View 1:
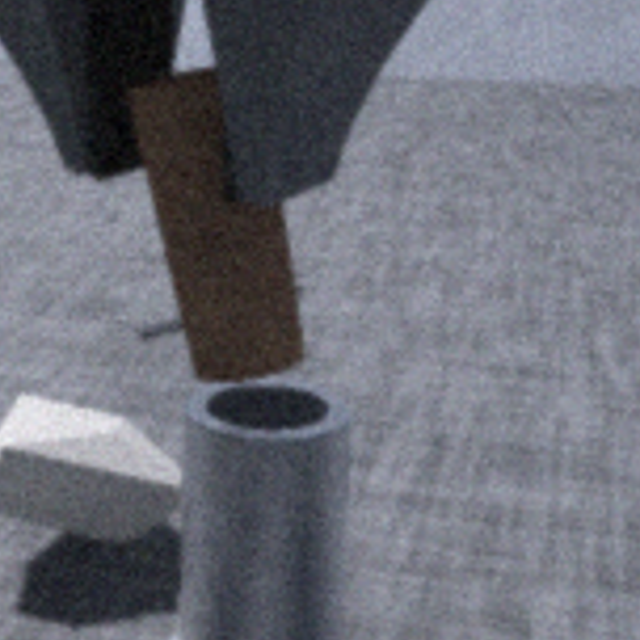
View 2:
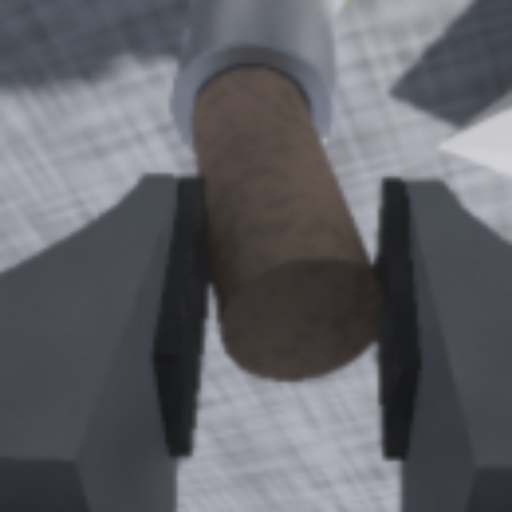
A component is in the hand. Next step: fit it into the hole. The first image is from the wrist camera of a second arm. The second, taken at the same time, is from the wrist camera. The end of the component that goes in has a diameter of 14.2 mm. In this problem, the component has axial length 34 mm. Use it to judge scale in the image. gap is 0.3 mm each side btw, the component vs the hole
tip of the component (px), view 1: [249, 364]
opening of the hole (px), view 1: [267, 406]
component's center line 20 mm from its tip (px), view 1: [216, 196]
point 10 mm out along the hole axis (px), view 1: [269, 327]
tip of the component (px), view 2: [247, 118]
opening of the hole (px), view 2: [252, 113]
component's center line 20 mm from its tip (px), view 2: [277, 225]
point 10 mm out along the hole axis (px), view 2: [247, 164]
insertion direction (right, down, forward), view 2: [-0.03, -0.75, 0.66]
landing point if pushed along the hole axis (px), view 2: [251, 85]
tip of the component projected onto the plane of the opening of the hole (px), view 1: [248, 416]

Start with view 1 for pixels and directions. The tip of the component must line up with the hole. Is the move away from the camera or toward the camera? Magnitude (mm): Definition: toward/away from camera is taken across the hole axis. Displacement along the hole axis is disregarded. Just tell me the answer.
3 mm away

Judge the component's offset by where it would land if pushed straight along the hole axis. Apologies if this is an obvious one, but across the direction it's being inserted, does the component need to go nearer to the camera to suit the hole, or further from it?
further

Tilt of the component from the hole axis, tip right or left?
right

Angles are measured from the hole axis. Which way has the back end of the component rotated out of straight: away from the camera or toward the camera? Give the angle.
Away from the camera, 3°

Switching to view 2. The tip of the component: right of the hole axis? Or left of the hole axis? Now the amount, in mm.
0 mm

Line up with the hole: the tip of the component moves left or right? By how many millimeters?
0 mm
